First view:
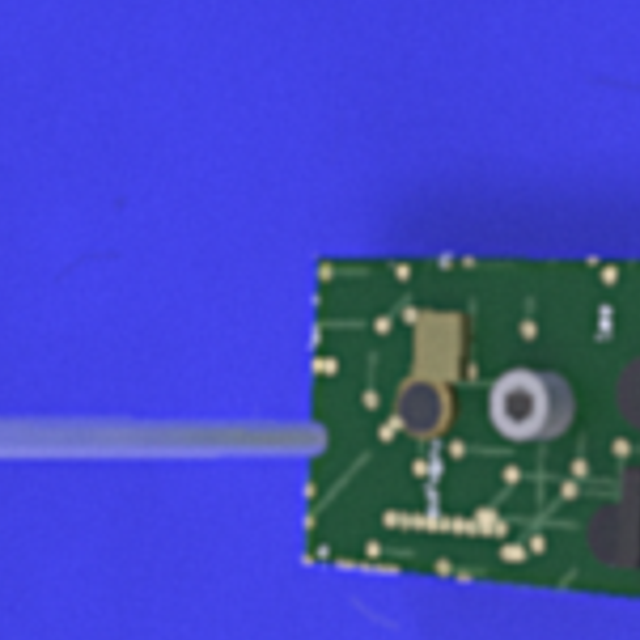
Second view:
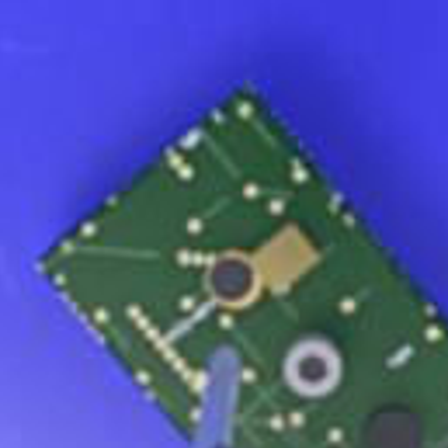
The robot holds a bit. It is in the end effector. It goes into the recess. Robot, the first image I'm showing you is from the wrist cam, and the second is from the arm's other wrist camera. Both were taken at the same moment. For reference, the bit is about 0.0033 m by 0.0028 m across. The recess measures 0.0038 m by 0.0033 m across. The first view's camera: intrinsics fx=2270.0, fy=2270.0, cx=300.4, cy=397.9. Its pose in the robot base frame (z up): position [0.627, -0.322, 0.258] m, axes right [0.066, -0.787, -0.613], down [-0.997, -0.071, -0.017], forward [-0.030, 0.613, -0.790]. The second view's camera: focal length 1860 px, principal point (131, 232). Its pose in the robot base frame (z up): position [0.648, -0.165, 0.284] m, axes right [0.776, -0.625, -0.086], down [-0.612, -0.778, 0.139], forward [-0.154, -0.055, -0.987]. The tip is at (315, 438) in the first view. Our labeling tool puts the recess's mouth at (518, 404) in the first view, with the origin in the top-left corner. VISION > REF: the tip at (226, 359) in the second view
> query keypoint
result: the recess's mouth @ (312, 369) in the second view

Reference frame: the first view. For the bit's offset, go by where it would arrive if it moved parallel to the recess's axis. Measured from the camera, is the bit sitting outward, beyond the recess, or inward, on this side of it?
Outward

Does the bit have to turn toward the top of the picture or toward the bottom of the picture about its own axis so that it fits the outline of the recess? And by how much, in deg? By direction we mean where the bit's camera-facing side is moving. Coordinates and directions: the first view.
Unclear from this view: probably between 10 degrees up and 20 degrees down. I'd look again from closer, or from another side.

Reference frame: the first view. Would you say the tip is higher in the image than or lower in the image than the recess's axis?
lower
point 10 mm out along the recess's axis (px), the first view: (461, 403)
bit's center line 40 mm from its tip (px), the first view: (9, 437)
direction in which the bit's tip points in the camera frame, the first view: [0.61, 0.02, 0.79]
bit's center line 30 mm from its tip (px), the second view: (214, 428)
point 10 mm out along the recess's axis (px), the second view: (313, 388)
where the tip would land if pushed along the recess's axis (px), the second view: (232, 325)
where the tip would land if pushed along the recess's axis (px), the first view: (433, 439)
